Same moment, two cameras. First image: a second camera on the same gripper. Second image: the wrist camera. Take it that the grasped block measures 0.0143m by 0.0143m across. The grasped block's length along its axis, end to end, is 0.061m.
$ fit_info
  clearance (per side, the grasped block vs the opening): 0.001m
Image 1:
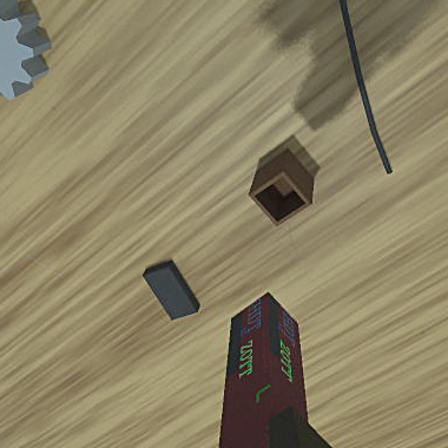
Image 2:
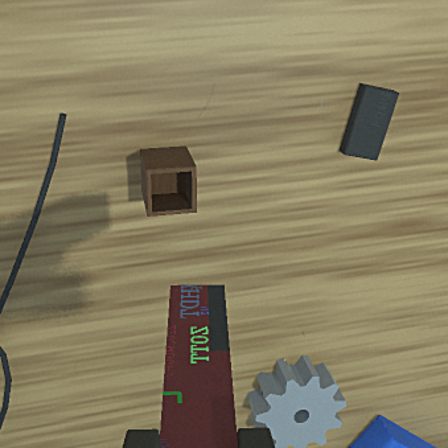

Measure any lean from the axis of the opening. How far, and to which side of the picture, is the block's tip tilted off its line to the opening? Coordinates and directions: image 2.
10° to the right
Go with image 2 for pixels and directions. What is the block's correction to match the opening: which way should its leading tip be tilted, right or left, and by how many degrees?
Left, 10 degrees
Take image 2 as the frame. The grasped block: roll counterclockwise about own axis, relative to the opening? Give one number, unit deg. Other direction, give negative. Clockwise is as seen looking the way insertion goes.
0
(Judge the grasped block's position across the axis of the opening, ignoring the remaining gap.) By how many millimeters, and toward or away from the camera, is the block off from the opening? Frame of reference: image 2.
1.6 mm toward the camera.
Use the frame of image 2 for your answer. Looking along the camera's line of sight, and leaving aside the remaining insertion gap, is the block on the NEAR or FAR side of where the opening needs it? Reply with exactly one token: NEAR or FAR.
NEAR
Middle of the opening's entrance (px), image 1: (279, 199)
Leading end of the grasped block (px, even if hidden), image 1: (264, 319)
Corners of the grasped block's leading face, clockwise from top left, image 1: (235, 316), (267, 293), (294, 321), (261, 344)
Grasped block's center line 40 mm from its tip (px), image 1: (265, 421)
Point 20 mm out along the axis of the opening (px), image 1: (275, 223)
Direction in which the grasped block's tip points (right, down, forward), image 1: [-0.01, -0.31, 0.95]
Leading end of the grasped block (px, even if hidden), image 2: (197, 306)
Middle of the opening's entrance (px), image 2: (171, 191)
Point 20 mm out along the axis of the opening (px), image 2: (179, 213)
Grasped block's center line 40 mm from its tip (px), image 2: (198, 420)
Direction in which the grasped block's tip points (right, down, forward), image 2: [-0.01, -0.31, 0.95]
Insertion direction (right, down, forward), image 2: [-0.19, -0.29, 0.94]
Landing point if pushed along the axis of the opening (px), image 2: (161, 191)
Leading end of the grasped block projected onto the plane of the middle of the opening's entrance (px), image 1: (287, 196)
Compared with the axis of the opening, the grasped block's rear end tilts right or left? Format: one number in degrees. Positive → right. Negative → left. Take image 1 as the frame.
+6
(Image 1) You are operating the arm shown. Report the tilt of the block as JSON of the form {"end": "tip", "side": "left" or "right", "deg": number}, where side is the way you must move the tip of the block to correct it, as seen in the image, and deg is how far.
{"end": "tip", "side": "right", "deg": 6}
